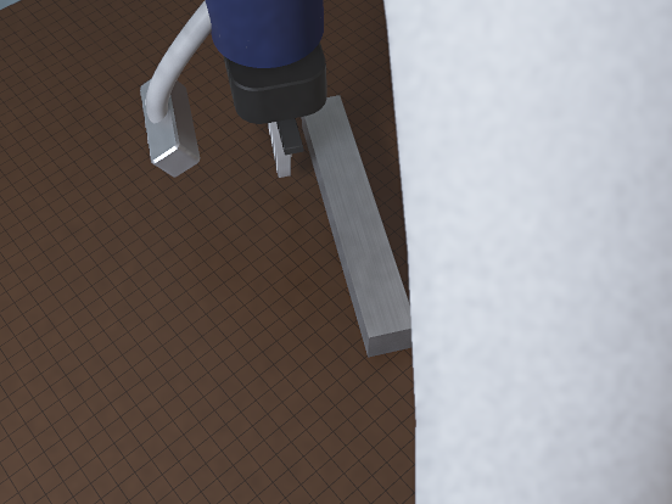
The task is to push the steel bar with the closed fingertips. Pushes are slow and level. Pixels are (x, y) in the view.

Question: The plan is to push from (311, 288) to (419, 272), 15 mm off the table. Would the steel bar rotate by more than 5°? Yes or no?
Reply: Yes
